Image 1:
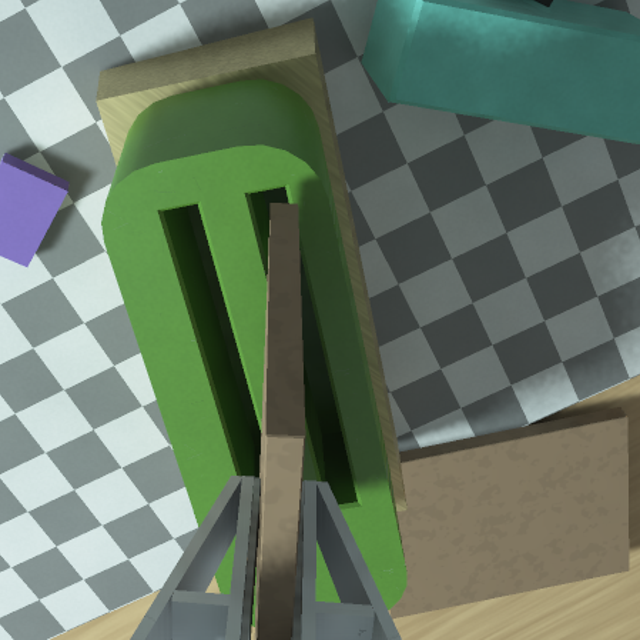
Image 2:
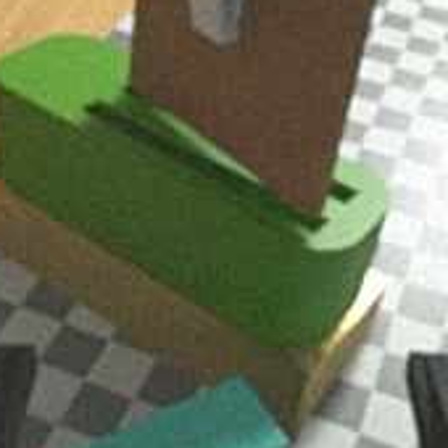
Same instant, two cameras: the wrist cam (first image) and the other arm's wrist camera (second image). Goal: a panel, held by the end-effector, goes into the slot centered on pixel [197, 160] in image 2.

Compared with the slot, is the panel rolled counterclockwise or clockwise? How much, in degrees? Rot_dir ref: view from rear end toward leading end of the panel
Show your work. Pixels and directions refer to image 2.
Across its leading end, its midline runs from (134, 81) to (317, 216)
Matched to the slot, that would run from (110, 90) to (338, 202)
So it's rolled about 14° clockwise
=> clockwise, 14°
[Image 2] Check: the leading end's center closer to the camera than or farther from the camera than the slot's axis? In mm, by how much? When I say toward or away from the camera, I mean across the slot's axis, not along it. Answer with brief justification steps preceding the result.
Image 2: leading end at (217, 142), slot at (197, 160)
Image 1: leading end at (276, 373), slot at (308, 362)
Let g be the gap along the axis, d the offset away from image 2's camera, and s the offset to the right in image 2
s ≈ 4.0 mm
In image 2 it looks 5.1 mm out along the axis: 0.82 g + 0.58 d - 0.01 s = 5.1
In image 1 it looks -5.8 mm across the axis (right is positive): -0.79 d - 0.62 s = -5.8
Solving: g = 3.3 mm, d = 4.2 mm
=> farther, 4.2 mm
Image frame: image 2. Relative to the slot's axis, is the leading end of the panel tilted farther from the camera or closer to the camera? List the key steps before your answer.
Leading end at (217, 142)
20 mm back along its center line: (228, 70)
If it were straight, that would be at (229, 71)
The difference has a component of 1.2 px farther from the camera
At about 2.11 px/mm, that's 1.2 / 2.11 = 0.6 mm
Its rear end leans asin(0.6 / 20) = 2° that way, so its leading end points closer to the camera
=> closer
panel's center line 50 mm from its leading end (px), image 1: (274, 610)
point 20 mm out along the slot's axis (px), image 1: (313, 436)
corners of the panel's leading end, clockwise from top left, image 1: (270, 202), (298, 203), (281, 515), (258, 514)
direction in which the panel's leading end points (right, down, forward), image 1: [0.04, -0.48, 0.88]
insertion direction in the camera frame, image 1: [0.03, -0.45, 0.89]
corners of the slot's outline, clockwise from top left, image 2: (81, 107), (96, 99), (327, 220), (314, 232)
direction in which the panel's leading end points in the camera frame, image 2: [-0.14, 0.83, 0.54]
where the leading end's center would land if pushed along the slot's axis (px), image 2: (215, 153)
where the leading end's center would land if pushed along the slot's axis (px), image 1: (276, 362)
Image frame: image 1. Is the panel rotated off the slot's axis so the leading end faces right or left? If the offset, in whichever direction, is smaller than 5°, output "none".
none
